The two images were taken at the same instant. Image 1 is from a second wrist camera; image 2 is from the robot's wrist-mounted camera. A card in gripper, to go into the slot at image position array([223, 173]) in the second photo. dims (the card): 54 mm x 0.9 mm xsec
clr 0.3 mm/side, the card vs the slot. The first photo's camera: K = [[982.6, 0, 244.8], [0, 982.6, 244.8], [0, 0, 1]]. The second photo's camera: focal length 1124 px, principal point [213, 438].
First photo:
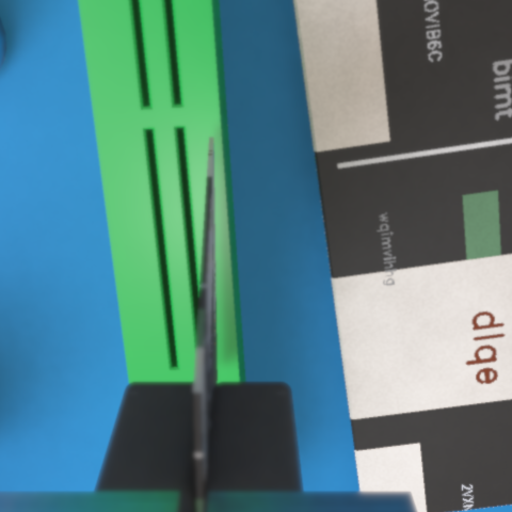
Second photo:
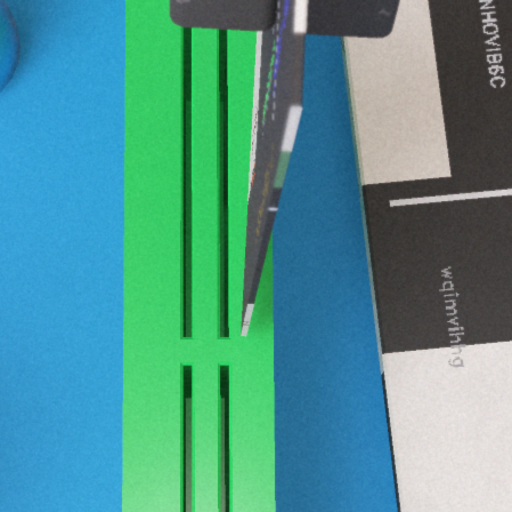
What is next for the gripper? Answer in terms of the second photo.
Turn the card 3.4° counterclockwise, as seen from its tail end. Move the card 5 mm left. Then slide it straight in.
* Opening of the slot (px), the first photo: [191, 254]
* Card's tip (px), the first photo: [213, 263]
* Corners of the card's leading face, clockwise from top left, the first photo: [209, 143], [214, 143], [217, 370], [213, 370]
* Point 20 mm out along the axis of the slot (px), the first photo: [186, 303]
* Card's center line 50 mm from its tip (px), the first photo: [208, 407]
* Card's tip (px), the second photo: [252, 172]
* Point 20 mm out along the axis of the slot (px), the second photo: [226, 124]
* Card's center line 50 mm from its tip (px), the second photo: [277, 16]
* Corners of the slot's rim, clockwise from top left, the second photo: [219, 20], [227, 20], [229, 331], [220, 331]
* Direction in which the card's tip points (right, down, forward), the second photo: [-0.02, 0.13, 0.99]
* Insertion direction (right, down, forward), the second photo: [-0.01, 0.12, 0.99]
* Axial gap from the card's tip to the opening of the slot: 3 mm
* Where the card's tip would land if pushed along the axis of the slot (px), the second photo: [251, 178]
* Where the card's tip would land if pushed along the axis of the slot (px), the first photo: [213, 257]
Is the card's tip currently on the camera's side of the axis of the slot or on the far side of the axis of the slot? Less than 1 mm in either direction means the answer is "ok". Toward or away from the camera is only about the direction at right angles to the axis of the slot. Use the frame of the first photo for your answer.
ok
